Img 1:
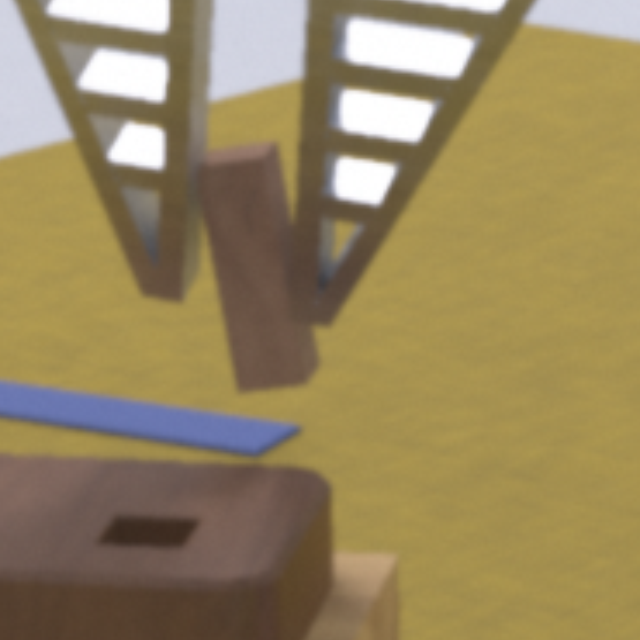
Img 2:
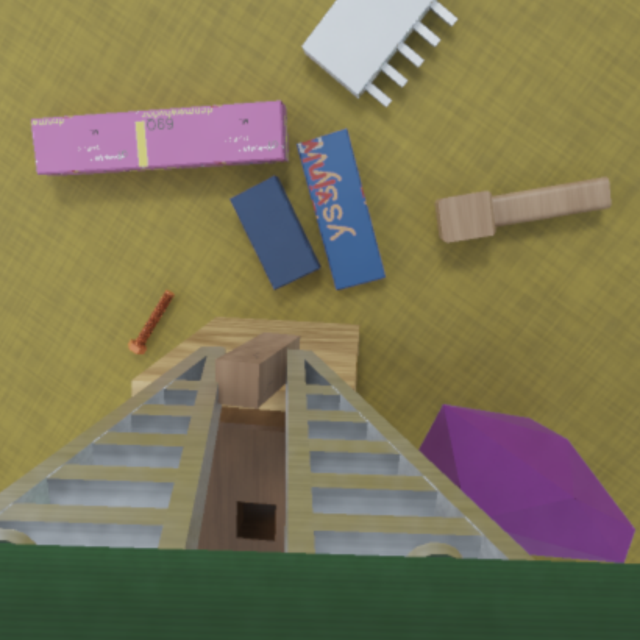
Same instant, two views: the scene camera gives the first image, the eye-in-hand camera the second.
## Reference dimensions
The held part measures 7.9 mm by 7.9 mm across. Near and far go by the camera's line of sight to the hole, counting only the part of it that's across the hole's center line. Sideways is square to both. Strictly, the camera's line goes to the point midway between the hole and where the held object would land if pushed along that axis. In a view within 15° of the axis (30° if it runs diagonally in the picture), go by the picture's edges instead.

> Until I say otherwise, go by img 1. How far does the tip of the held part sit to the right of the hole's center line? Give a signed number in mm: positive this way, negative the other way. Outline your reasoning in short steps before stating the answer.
Tip at (279, 379), hole at (148, 531)
Gap along the axis ≈ 3.5 mm
Pushed straight in, it lands at (280, 409)
Its miss has a component of 135.5 px right
Scale that way ≈ 9.4 px/mm
Offset = 135.5 / 9.4 = 14.4 mm
=> +14.4
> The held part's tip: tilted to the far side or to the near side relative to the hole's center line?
Near side
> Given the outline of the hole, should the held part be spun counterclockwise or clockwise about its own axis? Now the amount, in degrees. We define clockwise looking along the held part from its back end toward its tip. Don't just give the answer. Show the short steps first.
Across its tip, its midline runs from (245, 383) to (313, 375)
Matched to the hole, that would run from (245, 383) to (313, 375)
So it's rolled about 0°
=> 0°
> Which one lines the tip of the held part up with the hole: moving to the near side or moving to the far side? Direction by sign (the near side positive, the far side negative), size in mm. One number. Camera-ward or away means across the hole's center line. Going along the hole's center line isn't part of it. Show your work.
Img 1: tip at (279, 379), hole at (148, 531)
Img 2: tip at (281, 352), hole at (255, 521)
Let g be the gap along the axis, d the offset away from img 1's camera, and s the offset to the right in img 1
s ≈ 14.4 mm
In img 1 it looks 16.1 mm out along the axis: 0.94 g + 0.33 d - 0.01 s = 16.1
In img 2 it looks -33.6 mm out along the axis: 0.5 g - 0.75 d - 0.44 s = -33.6
Solving: g = 3.7 mm, d = 38.8 mm
=> +38.8
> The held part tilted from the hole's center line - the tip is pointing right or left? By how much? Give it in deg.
9° right
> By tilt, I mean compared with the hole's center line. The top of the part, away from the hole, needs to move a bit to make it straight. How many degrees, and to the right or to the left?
9° to the right
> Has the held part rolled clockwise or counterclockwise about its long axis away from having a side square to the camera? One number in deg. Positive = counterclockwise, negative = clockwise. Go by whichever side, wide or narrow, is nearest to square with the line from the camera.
-15
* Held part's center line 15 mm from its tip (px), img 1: (254, 249)
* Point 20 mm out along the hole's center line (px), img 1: (141, 341)
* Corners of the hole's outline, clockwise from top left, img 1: (116, 514), (201, 518), (181, 548), (95, 544)
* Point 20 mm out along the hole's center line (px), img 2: (238, 571)
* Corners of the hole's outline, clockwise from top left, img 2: (236, 501), (275, 505), (274, 541), (236, 538)
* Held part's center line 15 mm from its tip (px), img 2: (257, 369)
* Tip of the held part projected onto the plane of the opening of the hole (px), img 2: (283, 348)
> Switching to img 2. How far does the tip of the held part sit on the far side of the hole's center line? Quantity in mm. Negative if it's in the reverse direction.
-40.1
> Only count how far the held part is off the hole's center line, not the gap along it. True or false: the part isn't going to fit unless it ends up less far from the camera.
False
